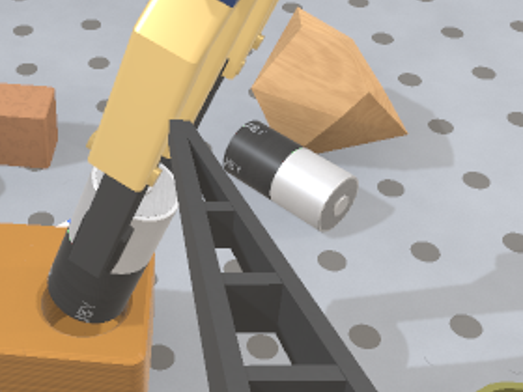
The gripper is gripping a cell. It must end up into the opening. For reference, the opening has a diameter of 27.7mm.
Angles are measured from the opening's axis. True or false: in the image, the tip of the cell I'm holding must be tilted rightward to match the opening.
True

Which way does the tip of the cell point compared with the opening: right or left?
Left

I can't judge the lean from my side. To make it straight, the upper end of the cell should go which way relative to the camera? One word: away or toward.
away

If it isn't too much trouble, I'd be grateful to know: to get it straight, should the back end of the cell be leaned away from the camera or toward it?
Away

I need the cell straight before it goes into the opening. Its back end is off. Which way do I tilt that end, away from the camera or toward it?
Away from the camera.

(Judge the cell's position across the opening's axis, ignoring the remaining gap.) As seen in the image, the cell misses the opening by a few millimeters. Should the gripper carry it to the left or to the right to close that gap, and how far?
To the left, 1.0 mm
